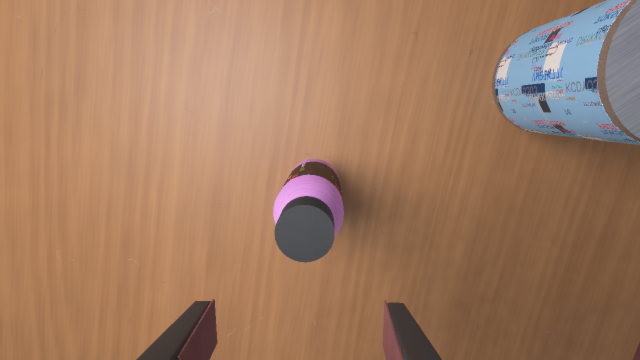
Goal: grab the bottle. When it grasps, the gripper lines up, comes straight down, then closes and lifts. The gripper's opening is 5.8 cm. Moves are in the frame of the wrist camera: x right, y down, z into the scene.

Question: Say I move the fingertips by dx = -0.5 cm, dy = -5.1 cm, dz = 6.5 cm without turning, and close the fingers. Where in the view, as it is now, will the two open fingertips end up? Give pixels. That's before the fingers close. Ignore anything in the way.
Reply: (241, 176) and (352, 176)

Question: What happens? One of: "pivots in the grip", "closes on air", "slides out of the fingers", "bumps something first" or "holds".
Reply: slides out of the fingers
